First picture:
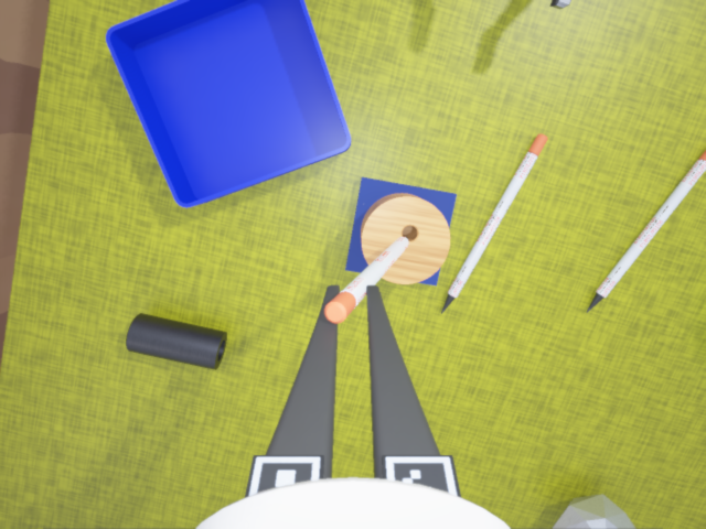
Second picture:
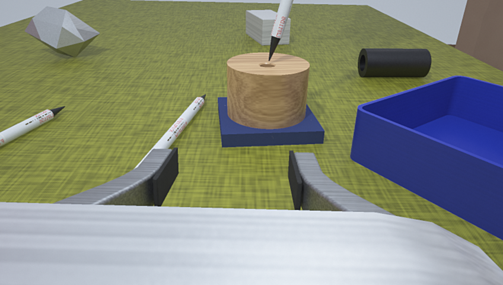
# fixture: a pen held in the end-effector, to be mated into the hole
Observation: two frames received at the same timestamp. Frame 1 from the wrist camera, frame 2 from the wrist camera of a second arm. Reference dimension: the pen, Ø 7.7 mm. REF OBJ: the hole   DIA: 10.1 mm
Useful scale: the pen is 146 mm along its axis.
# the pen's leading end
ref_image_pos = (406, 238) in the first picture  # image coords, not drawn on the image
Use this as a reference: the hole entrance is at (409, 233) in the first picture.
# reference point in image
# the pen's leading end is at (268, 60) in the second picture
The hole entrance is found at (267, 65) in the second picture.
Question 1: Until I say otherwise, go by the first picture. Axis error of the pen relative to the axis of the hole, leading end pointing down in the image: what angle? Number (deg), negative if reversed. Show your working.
Leading end at (406, 238)
50 mm back along its center line: (391, 254)
If it were straight, that would be at (417, 253)
The difference has a component of 1.9 px down in the image
At about 1.85 px/mm, that's 1.9 / 1.85 = 1.0 mm
Its back end leans asin(1.0 / 50) = 1° that way, so its leading end points up in the image
So: -1

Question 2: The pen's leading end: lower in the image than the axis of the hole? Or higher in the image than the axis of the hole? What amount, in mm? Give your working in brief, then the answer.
Leading end at (406, 238), hole at (409, 233)
Gap along the axis ≈ 1.9 mm
Pushed straight in, it lands at (406, 237)
Its miss has a component of 4.2 px down in the image
Scale that way ≈ 1.55 px/mm
Offset = 4.2 / 1.55 = 2.7 mm
So: Lower, 2.7 mm
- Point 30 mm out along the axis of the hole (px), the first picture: (416, 241)
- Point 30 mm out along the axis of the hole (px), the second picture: (269, 18)
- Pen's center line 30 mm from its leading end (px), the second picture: (282, 16)
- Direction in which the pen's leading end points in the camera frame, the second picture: [-0.28, 0.90, 0.35]
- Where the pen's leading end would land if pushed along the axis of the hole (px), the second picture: (268, 63)
